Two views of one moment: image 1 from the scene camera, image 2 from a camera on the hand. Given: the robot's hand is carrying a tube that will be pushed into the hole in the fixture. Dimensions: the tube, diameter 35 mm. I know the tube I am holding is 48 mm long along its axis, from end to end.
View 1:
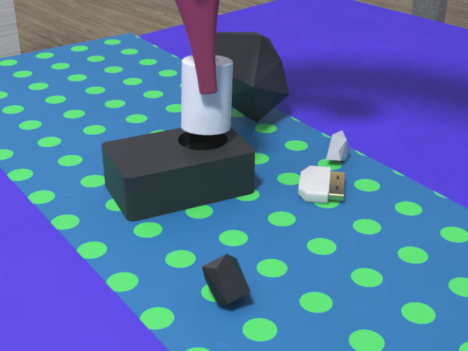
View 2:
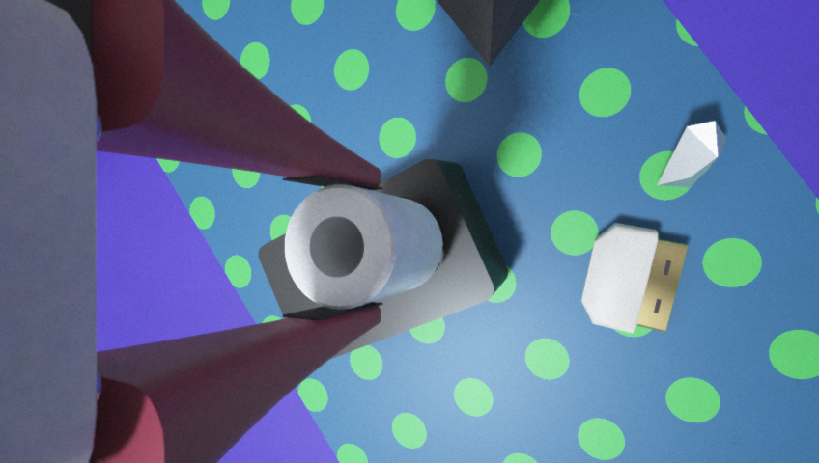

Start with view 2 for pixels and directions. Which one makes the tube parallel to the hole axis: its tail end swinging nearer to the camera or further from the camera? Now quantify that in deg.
further, 4°
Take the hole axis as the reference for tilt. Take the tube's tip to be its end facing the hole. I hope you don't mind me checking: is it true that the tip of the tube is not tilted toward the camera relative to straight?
Yes
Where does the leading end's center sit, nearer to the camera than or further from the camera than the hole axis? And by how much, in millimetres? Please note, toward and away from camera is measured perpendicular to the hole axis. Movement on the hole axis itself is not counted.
nearer, 2.2 mm
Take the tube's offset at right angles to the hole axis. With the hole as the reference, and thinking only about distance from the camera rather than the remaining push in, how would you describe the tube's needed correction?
Further from the camera
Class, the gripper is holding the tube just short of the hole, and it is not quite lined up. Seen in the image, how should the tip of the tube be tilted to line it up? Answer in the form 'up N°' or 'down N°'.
up 6°
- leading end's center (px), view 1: (205, 126)
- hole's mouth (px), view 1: (202, 139)
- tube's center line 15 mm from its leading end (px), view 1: (206, 106)
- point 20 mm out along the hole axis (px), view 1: (202, 113)
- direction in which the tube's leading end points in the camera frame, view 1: [-0.04, 0.93, 0.37]
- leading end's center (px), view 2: (397, 244)
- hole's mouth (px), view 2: (401, 241)
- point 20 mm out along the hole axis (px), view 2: (380, 248)
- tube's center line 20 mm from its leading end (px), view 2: (376, 245)
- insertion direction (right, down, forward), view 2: [0.36, -0.12, 0.93]
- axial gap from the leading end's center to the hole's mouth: 9.6 mm
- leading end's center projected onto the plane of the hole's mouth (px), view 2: (407, 241)
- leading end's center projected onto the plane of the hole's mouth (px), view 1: (206, 139)
